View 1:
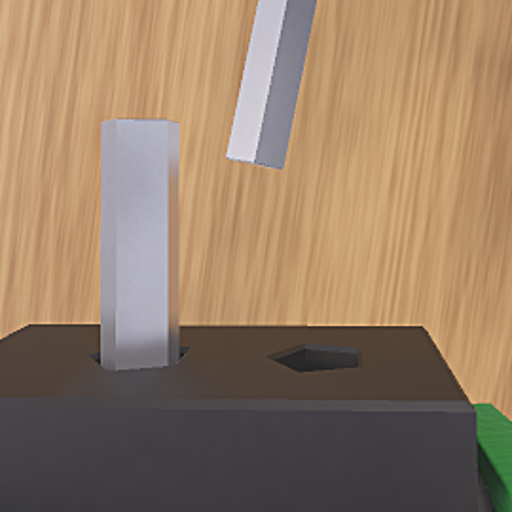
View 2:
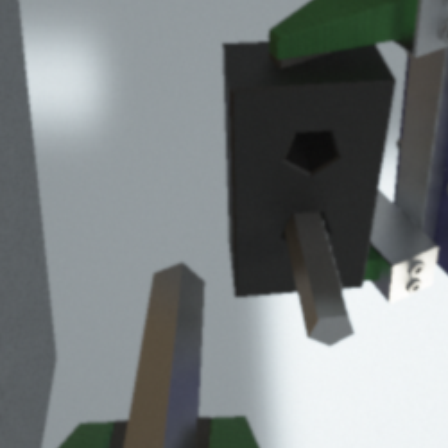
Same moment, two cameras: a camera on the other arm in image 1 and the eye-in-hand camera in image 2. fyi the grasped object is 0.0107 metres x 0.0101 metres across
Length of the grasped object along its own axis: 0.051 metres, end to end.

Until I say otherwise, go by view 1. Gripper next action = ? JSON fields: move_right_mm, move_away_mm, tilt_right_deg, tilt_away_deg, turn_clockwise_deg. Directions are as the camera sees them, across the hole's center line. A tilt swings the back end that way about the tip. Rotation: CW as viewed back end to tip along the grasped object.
{"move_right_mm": 9.8, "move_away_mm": -32.8, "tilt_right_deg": -11, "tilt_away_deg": -3, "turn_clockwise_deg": 22}
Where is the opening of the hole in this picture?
[318, 356]
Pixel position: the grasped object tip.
[254, 164]
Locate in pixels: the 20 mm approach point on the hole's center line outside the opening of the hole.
[317, 209]
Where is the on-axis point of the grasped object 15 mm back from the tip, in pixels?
[270, 86]
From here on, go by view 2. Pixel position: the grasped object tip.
[177, 283]
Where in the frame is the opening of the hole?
[312, 152]
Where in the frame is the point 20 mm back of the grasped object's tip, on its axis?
[170, 350]
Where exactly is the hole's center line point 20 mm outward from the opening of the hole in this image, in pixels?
[329, 208]
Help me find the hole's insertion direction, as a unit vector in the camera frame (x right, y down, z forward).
[-0.10, -0.61, 0.78]
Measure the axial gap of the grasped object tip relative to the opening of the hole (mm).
26.3 mm
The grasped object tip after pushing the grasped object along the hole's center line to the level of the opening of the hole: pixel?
[176, 201]
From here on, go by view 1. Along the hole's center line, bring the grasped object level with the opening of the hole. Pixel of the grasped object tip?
[255, 307]
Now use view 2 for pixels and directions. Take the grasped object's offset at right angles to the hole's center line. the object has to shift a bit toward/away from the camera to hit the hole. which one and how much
toward, 8.7 mm
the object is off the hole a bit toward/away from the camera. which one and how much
away, 8.7 mm
